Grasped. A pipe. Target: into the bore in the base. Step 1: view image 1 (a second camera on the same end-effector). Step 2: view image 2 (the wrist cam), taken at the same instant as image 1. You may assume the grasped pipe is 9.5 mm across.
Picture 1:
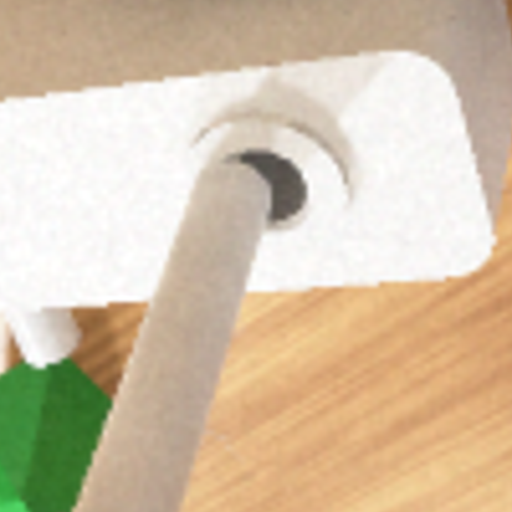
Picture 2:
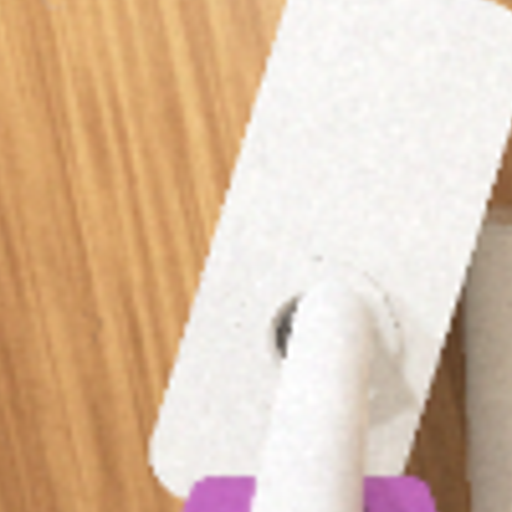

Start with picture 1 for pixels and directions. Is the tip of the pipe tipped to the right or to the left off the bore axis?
Left
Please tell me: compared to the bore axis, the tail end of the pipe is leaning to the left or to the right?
Right
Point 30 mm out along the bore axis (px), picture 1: (201, 360)
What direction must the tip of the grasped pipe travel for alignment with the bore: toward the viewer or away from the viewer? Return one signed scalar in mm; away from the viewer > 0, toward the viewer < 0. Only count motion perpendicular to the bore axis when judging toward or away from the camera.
-0.9
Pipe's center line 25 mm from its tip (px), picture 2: (325, 377)
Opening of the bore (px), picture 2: (317, 339)
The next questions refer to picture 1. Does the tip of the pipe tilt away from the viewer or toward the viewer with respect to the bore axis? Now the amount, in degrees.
1° toward
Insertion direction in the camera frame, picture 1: [0.28, -0.51, 0.81]
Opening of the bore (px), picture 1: (263, 191)
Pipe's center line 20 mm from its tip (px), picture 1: (195, 304)
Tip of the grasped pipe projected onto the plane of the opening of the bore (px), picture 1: (235, 186)
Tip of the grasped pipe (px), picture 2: (333, 320)
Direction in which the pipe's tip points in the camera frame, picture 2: [0.04, -0.03, 1.00]
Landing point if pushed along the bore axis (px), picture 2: (333, 317)
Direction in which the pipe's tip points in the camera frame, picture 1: [0.25, -0.53, 0.81]
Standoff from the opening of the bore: 1.3 mm
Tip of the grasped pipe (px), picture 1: (232, 193)
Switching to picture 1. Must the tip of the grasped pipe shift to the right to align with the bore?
Yes
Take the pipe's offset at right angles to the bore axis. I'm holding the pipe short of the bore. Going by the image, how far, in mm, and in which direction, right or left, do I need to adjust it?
3.3 mm, right
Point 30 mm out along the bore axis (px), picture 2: (315, 408)
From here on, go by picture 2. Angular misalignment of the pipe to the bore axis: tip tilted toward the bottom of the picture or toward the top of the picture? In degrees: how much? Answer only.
1° up
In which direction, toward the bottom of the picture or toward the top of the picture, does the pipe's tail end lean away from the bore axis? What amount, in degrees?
1° down
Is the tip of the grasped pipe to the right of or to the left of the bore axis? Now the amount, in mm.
2.0 mm right
